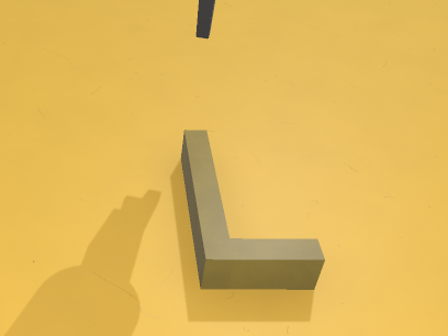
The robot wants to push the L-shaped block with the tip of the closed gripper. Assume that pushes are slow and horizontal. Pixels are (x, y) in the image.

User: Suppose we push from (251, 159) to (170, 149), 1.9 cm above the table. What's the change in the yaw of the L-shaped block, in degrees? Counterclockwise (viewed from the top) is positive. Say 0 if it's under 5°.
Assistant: 19
